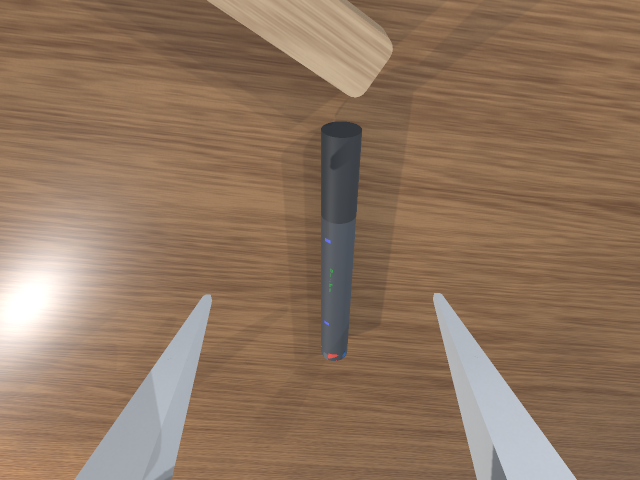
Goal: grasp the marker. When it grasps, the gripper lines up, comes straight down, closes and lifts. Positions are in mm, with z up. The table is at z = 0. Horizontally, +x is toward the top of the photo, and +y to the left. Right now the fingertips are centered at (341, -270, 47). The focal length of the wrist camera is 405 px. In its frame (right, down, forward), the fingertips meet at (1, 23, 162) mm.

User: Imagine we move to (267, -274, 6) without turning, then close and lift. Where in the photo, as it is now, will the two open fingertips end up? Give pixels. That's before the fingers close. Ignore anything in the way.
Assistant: (253, 334) and (403, 333)

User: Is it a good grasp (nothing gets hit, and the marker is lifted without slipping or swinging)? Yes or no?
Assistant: Yes

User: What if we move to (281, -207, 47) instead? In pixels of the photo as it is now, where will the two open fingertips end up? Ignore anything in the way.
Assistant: (104, 382) and (285, 381)

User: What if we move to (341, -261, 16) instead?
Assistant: (206, 249) and (400, 248)

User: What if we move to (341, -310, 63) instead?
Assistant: (311, 329) and (553, 327)
